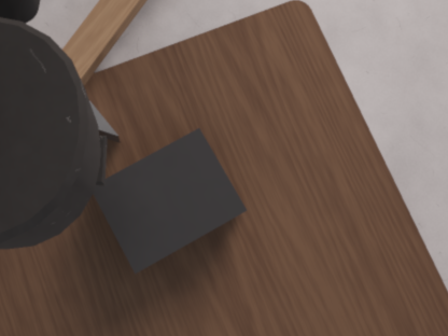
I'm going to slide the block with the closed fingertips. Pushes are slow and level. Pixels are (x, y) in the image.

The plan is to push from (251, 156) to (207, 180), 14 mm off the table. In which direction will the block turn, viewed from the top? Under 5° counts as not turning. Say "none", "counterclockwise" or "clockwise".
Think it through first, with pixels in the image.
In the image, it goes mostly left.
The center of mass is at (167, 201).
The push's line passes through the center of mass.
Pushing left, through the center of mass, slides it with almost no turn.
Answer: none
